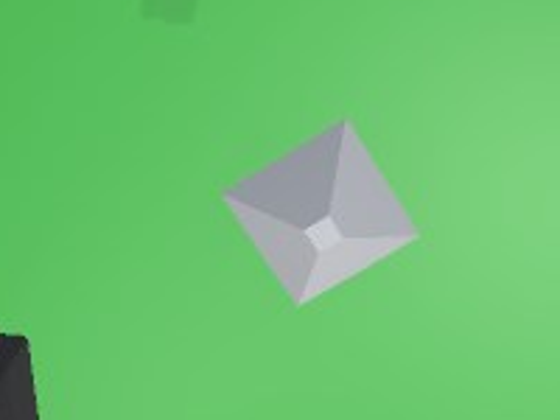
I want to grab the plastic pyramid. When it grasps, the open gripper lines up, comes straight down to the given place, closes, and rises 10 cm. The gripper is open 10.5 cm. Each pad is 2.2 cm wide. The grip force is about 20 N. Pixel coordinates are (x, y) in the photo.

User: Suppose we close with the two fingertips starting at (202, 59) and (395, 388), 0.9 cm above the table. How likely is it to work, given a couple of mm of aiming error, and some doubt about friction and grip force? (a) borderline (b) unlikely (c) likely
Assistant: b
